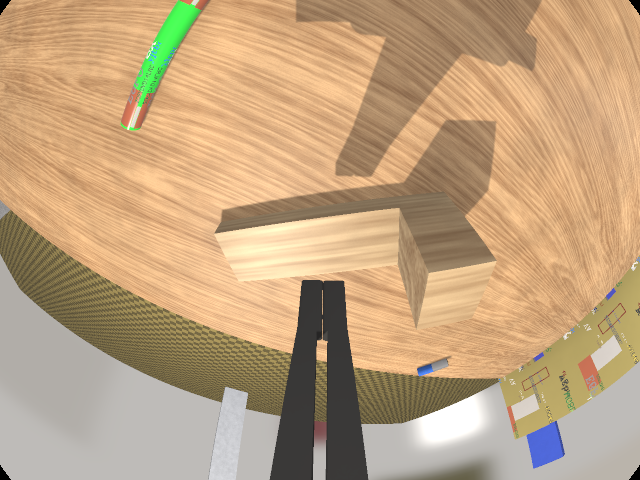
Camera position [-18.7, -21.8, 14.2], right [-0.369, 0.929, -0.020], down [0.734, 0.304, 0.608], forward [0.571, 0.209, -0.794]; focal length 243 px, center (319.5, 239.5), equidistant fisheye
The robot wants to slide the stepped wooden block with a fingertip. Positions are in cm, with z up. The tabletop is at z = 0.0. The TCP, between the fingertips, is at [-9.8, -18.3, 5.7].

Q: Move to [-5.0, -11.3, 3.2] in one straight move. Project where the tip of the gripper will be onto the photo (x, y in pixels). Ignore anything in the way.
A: [379, 320]

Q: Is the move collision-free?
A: Yes.

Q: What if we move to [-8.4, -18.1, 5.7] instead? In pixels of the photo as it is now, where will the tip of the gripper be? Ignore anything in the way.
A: [315, 302]

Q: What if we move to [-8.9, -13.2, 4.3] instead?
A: [389, 297]
